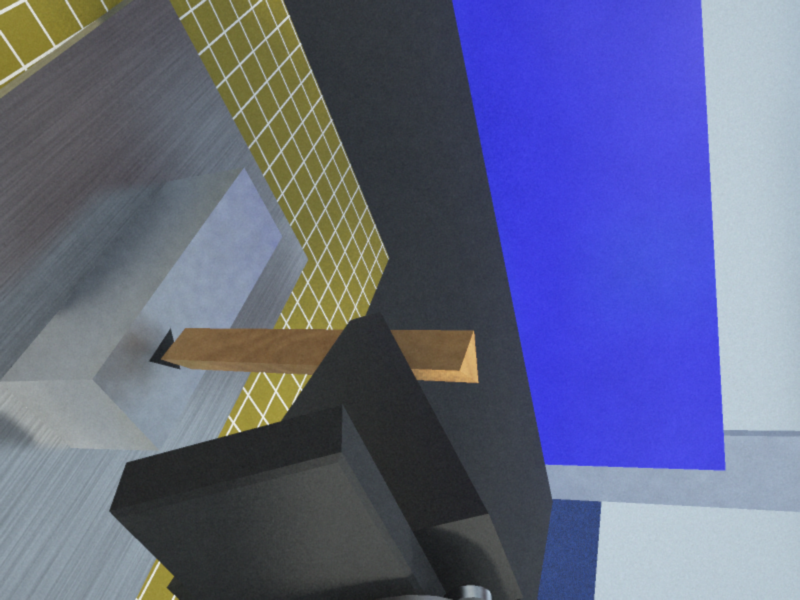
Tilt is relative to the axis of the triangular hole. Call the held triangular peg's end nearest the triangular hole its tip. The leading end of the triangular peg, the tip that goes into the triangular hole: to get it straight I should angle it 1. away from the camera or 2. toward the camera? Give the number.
2
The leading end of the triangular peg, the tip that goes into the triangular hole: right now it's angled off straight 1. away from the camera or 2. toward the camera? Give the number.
1
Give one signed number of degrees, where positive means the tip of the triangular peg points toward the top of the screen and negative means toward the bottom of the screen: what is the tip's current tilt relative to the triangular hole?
3
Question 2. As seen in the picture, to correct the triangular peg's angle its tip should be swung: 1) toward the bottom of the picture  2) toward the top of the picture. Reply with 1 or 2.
1
